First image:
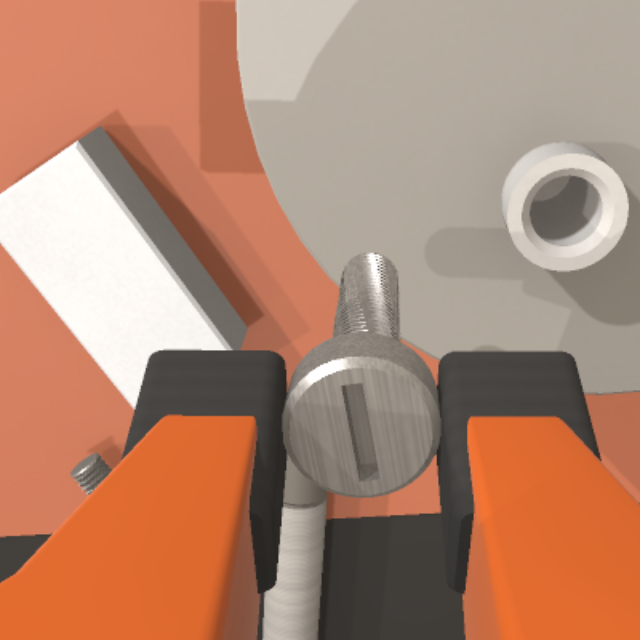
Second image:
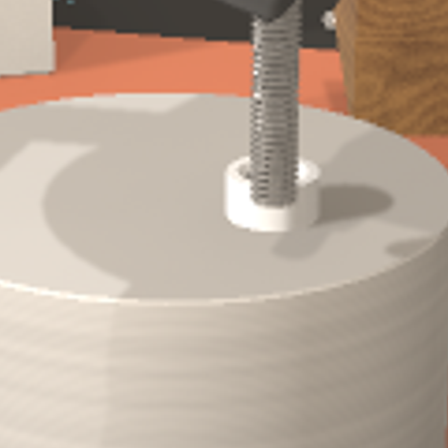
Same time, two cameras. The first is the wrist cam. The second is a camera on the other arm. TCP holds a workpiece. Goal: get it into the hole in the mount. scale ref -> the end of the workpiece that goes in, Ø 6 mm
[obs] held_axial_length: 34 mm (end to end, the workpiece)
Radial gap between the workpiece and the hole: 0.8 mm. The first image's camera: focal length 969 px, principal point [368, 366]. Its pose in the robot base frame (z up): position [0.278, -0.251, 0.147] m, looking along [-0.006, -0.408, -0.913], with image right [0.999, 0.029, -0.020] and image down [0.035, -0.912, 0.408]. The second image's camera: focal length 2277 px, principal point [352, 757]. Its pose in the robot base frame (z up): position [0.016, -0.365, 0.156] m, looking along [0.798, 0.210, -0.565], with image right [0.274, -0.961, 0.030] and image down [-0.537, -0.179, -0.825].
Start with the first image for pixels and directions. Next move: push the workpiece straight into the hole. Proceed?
No. Move the workpiece 21.2 mm right. Then slide it straight in.
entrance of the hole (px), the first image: [567, 213]
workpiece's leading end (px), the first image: [369, 279]
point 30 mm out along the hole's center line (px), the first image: [635, 319]
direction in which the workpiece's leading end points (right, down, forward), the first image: [0.02, -0.41, 0.91]
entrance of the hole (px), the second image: [273, 170]
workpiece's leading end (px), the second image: [274, 200]
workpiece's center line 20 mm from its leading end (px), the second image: [276, 39]
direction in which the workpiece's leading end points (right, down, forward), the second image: [-0.03, 0.82, 0.56]
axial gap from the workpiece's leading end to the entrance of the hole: 3.9 mm
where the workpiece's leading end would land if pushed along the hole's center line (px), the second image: [273, 230]
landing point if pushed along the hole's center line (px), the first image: [370, 267]
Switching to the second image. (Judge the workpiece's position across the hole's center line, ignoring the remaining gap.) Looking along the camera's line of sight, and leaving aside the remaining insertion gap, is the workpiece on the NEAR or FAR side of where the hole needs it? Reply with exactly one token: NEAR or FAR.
NEAR
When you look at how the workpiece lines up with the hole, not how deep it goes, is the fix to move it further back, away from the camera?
Yes
